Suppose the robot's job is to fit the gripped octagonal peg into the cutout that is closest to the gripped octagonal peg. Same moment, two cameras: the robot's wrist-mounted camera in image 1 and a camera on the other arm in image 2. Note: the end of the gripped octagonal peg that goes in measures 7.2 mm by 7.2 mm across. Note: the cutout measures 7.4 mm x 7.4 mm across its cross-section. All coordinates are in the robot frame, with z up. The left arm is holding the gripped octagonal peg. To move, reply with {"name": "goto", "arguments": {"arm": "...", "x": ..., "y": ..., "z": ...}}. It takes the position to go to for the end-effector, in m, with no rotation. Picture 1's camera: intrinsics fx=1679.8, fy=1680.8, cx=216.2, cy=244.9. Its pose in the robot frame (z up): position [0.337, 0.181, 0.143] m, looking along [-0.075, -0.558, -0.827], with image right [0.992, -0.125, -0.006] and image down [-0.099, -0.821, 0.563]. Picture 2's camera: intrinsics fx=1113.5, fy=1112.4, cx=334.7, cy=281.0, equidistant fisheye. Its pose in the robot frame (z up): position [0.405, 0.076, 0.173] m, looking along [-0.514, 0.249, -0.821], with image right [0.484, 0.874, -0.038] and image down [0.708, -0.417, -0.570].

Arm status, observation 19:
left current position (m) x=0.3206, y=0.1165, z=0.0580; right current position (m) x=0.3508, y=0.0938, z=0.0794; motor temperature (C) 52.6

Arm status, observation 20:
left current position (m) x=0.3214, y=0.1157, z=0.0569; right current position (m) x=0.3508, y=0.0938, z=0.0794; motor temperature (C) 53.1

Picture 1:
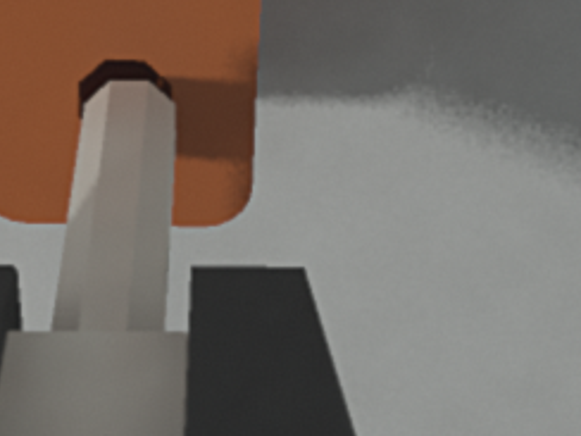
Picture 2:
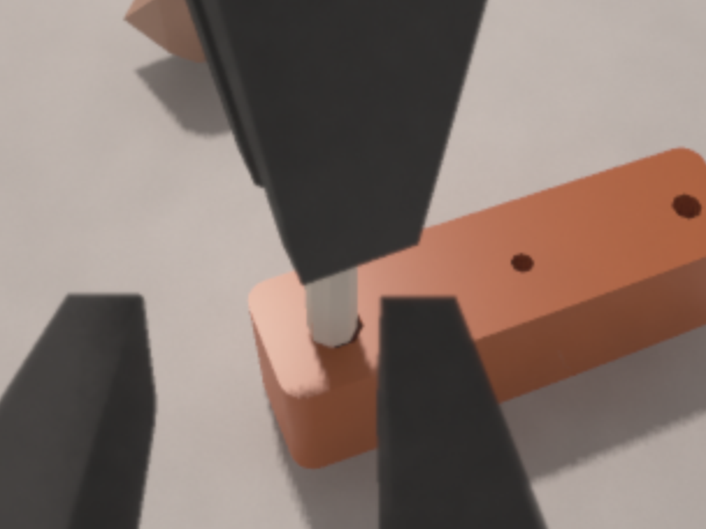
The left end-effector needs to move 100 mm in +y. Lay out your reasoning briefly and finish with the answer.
Now at x=0.3214, y=0.1157, z=0.0569
Move by x=0.0000, y=0.1000, z=0.0000
x: 0.3214 + 0.0000 = 0.3214
y: 0.1157 + 0.1000 = 0.2157
z: 0.0569 + 0.0000 = 0.0569
Final answer: {"name": "goto", "arguments": {"arm": "left", "x": 0.3214, "y": 0.2157, "z": 0.0569}}

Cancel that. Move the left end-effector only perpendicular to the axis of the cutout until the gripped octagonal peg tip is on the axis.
{"name": "goto", "arguments": {"arm": "left", "x": 0.3211, "y": 0.1168, "z": 0.0569}}

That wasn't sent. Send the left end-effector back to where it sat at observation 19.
{"name": "goto", "arguments": {"arm": "left", "x": 0.3206, "y": 0.1165, "z": 0.0580}}
